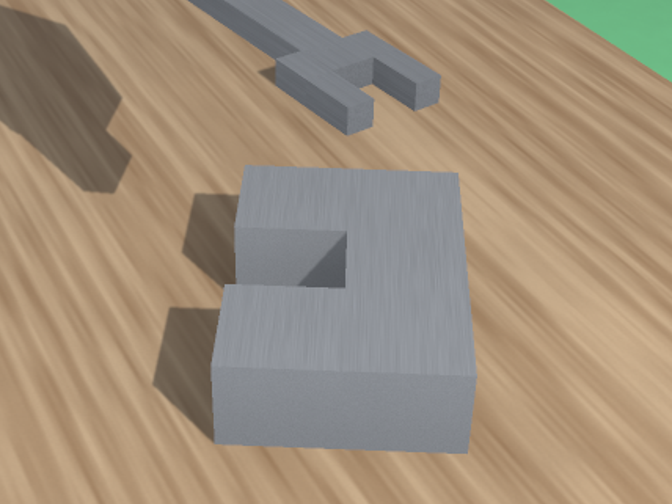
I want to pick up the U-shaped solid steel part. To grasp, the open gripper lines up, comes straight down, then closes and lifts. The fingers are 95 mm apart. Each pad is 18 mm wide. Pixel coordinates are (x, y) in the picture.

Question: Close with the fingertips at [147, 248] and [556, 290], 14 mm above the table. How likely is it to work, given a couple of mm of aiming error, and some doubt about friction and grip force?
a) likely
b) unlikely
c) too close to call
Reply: a
